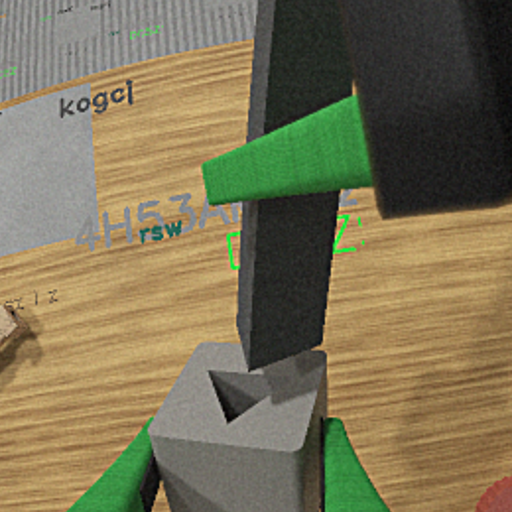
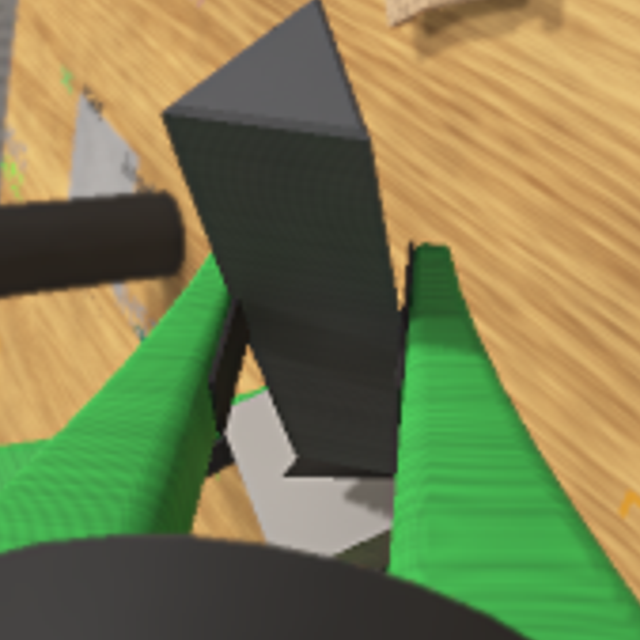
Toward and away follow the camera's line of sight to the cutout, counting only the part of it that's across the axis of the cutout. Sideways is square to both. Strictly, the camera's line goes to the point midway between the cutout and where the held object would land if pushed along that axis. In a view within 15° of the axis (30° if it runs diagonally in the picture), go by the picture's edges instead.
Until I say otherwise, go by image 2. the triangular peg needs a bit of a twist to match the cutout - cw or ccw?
ccw
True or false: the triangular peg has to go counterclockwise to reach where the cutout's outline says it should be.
True.
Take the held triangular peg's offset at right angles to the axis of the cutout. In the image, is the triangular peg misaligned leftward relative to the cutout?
No
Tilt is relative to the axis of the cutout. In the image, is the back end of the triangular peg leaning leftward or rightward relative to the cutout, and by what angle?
Rightward, 5.0°
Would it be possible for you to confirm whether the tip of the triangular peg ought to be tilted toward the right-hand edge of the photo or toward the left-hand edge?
It ought to be tilted toward the right-hand edge.
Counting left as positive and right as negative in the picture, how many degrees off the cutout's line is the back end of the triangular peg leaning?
-5.0°
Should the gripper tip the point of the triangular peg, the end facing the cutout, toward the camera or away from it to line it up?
Toward the camera
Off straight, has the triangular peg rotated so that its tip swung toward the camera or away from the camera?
Away from the camera
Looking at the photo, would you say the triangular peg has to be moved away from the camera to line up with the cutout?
Yes
